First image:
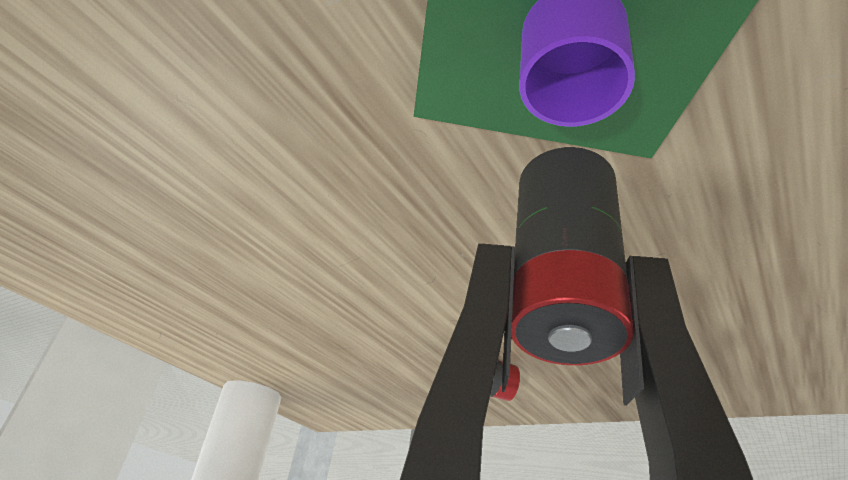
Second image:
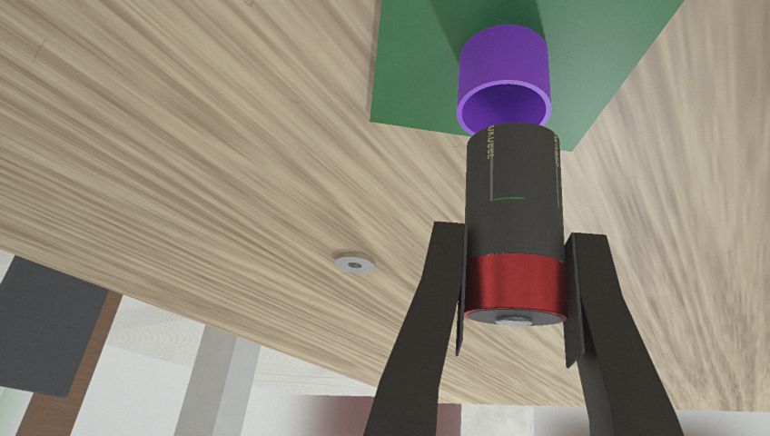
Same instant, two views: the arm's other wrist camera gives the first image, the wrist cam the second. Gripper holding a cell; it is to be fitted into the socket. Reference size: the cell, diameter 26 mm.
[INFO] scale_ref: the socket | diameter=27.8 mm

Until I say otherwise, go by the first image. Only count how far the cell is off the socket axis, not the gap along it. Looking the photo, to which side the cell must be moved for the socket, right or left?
Right
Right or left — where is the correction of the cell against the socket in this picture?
Right
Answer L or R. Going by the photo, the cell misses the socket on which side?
L
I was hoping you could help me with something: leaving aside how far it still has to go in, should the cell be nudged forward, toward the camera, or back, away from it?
forward
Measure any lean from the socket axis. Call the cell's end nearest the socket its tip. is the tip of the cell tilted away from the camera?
yes
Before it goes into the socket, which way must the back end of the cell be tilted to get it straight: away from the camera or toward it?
The back end must be tilted 8° away from the camera.
